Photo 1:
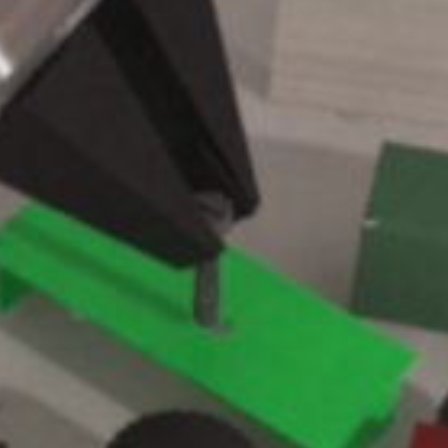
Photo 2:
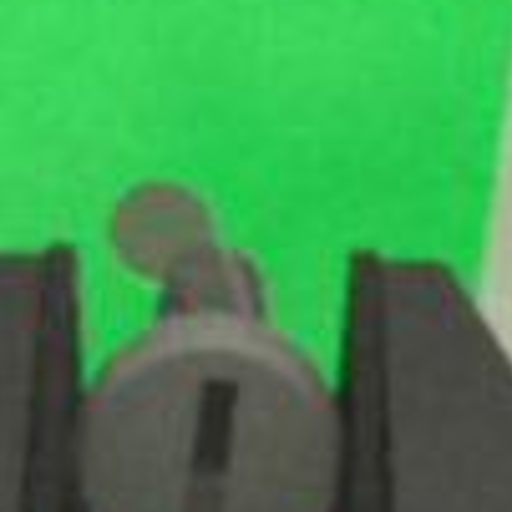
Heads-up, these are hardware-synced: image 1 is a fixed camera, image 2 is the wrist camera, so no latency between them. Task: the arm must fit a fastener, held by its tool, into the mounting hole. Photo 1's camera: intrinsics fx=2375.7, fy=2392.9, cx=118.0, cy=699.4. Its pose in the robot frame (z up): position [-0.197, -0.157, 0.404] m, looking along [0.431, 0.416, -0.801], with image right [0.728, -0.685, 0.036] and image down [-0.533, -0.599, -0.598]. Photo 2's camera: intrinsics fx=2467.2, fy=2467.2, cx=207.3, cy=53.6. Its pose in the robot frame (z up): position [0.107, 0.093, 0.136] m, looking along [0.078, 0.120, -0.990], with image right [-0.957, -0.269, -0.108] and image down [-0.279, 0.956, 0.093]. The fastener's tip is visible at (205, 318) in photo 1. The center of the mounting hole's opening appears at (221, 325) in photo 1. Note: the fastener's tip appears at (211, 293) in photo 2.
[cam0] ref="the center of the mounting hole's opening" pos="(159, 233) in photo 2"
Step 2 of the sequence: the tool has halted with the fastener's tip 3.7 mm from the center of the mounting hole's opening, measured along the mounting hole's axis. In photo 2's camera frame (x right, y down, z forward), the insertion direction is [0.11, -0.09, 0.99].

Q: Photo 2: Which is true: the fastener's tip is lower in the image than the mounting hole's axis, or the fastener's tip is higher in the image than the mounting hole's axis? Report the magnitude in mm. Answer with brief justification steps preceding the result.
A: Leading end at (211, 293), mounting hole at (159, 233)
Gap along the axis ≈ 3.7 mm
Pushed straight in, it lands at (218, 281)
Its miss has a component of 46.3 px toward the bottom of the picture
Scale that way ≈ 17.29 px/mm
Offset = 46.3 / 17.29 = 2.7 mm
So: Lower, 2.7 mm

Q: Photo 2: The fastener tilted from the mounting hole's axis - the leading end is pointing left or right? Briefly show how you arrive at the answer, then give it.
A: Leading end at (211, 293)
30 mm back along its center line: (208, 427)
If it were straight, that would be at (138, 424)
The difference has a component of 70.3 px right
At about 22.79 px/mm, that's 70.3 / 22.79 = 3.1 mm
Its tail end leans asin(3.1 / 30) = 6° that way, so its leading end points left
So: Left

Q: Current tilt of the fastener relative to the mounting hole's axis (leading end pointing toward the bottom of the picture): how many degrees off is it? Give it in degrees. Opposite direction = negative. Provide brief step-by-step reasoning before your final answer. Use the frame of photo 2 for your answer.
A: Leading end at (211, 293)
30 mm back along its center line: (208, 427)
If it were straight, that would be at (138, 424)
The difference has a component of 2.2 px toward the bottom of the picture
At about 22.53 px/mm, that's 2.2 / 22.53 = 0.1 mm
Its tail end leans asin(0.1 / 30) = 0° that way
So: 0

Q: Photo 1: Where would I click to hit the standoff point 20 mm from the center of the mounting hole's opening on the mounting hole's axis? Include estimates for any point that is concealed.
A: (227, 264)

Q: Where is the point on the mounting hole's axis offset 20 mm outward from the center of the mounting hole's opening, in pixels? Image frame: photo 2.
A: (108, 301)

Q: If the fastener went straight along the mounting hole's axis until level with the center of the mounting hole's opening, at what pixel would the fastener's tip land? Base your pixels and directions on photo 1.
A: (204, 329)

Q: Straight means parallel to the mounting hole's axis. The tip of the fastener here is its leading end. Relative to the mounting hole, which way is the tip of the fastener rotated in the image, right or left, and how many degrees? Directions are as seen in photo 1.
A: Right, 3 degrees
